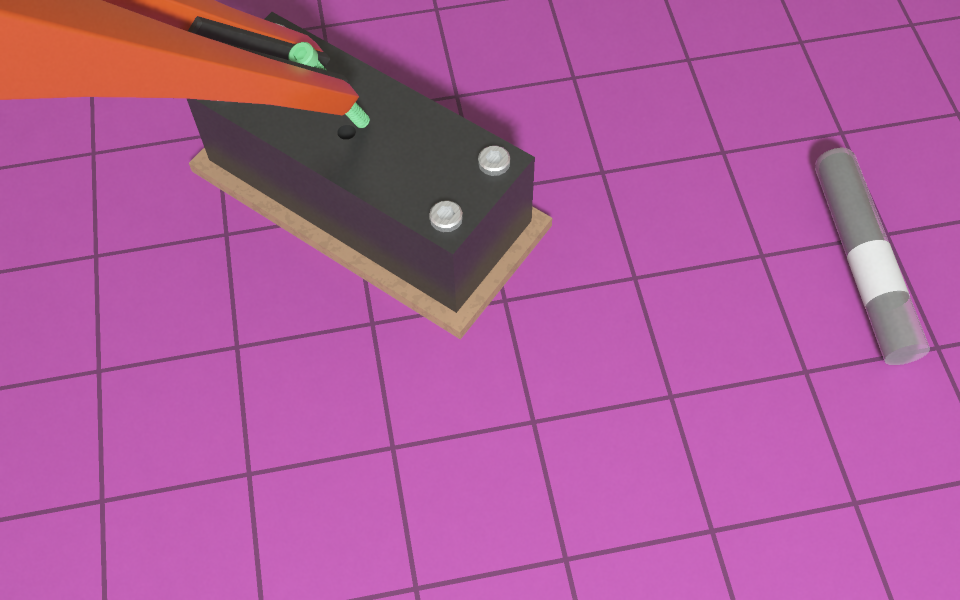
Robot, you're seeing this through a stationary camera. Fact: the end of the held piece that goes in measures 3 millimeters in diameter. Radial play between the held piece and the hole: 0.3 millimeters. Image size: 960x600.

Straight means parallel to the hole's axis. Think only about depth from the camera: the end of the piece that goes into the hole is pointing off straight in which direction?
Away from the camera

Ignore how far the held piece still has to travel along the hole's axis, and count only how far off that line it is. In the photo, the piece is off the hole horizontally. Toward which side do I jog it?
The left side

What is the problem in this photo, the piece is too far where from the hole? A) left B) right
B

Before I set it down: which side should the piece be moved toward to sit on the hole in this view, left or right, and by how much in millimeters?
Left, 3 millimeters

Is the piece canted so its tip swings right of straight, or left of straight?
Right

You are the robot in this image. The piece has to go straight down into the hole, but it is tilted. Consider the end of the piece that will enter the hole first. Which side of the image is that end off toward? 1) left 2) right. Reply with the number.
2

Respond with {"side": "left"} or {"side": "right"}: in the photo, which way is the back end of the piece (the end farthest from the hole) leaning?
{"side": "left"}

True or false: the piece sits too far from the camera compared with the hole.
True

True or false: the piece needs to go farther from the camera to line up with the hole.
False

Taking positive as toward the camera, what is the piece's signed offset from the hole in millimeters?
-1 mm
